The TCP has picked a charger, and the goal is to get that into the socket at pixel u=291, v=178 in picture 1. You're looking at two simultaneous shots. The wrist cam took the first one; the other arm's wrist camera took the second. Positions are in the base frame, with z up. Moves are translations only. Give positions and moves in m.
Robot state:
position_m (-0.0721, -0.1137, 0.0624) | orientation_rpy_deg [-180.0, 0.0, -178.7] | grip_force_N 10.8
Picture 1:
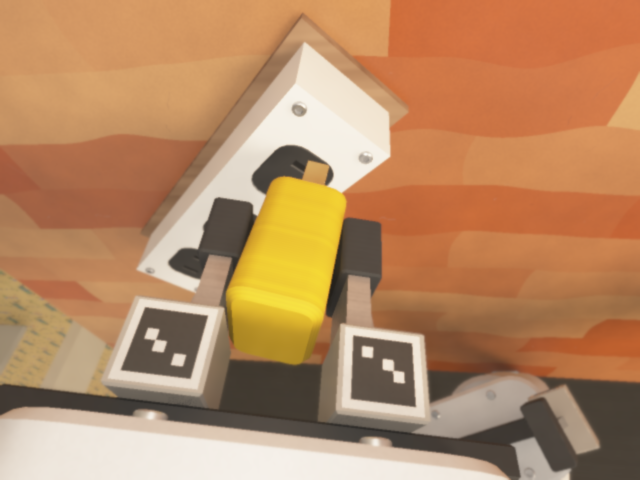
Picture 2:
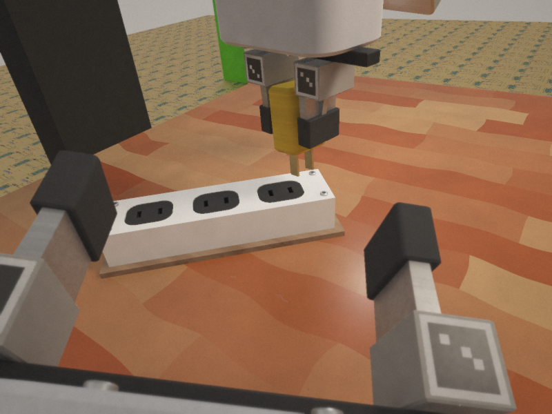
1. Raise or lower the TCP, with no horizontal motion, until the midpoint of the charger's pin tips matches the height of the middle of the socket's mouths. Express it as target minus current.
(0.0000, 0.0000, -0.0112)
